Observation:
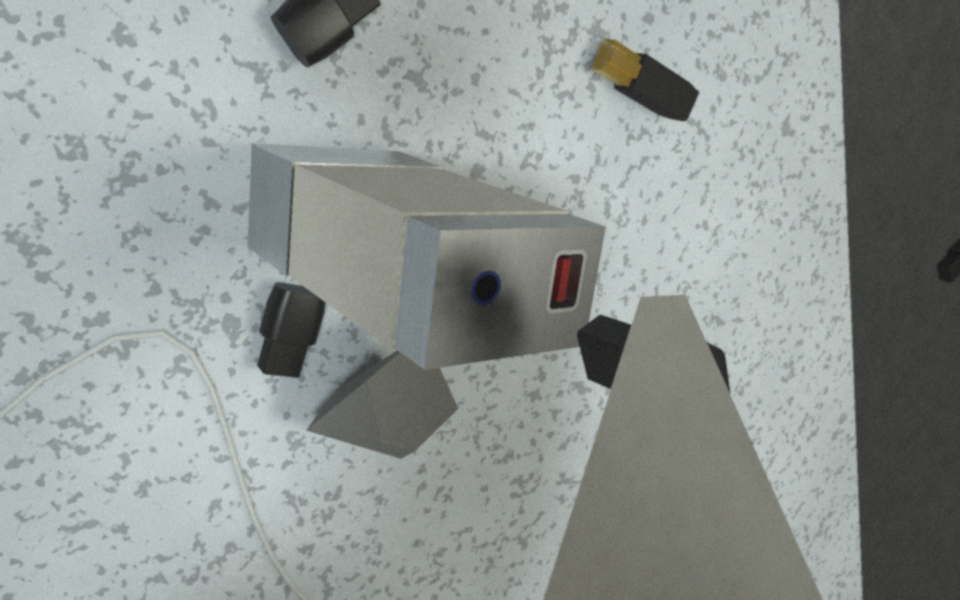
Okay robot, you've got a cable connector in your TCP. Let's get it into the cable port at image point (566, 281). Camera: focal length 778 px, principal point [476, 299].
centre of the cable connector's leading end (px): [594, 347]
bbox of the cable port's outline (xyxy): [548, 253, 584, 309]
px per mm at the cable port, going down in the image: 4.4
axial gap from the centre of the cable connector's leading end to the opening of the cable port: 19.5 mm
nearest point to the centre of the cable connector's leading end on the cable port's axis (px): [627, 308]
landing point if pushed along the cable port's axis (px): [534, 316]

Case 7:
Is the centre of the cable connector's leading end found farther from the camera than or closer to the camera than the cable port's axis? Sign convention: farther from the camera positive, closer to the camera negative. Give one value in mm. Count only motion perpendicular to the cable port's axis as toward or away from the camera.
-4.3

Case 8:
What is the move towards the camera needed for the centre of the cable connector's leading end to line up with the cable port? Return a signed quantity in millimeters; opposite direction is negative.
-4.3

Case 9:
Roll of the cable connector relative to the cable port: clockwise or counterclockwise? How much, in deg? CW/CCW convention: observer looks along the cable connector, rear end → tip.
counterclockwise, 25°

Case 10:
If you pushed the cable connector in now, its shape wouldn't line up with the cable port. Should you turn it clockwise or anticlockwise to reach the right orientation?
Turn it clockwise.
